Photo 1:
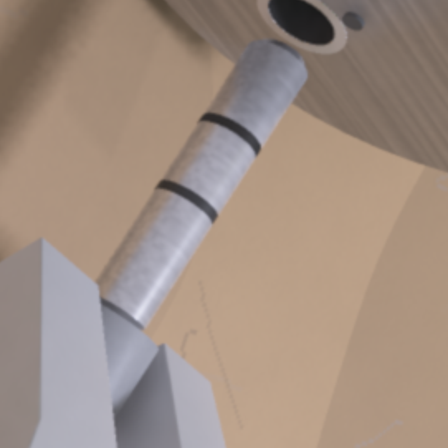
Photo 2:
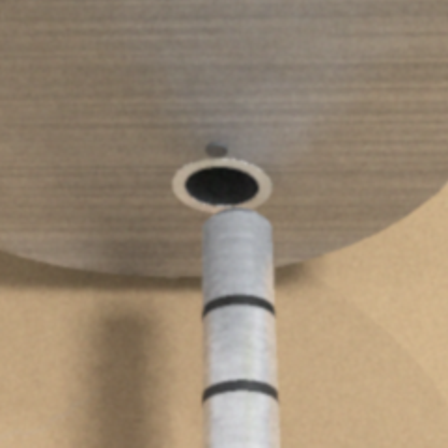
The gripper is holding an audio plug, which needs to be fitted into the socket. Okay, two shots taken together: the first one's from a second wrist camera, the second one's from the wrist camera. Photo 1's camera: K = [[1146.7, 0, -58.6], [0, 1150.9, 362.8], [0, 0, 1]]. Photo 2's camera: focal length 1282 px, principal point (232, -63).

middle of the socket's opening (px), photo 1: (301, 20)
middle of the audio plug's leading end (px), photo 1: (282, 53)
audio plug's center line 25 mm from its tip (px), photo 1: (139, 275)
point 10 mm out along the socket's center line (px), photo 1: (242, 106)
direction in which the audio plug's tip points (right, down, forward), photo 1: [0.55, -0.84, 0.04]
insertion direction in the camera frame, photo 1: [0.57, -0.82, 0.09]
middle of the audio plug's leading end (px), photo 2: (236, 219)
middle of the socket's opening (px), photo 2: (221, 186)
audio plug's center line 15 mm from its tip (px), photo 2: (239, 377)
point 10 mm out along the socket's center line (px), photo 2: (217, 284)
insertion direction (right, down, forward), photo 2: [0.04, -0.73, 0.69]
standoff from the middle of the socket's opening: 2.7 mm
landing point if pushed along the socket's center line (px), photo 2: (237, 193)
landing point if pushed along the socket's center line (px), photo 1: (298, 30)
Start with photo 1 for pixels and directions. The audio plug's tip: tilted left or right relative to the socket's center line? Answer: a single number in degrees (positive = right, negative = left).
-1.4
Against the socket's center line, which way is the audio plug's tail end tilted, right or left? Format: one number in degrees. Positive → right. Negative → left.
+1.4
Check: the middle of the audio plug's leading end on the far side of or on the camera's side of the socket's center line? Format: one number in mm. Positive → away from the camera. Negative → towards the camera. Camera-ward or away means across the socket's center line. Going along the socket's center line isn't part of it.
+1.9
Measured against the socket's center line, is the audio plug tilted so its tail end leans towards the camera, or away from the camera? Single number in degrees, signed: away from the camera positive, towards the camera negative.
+2.9
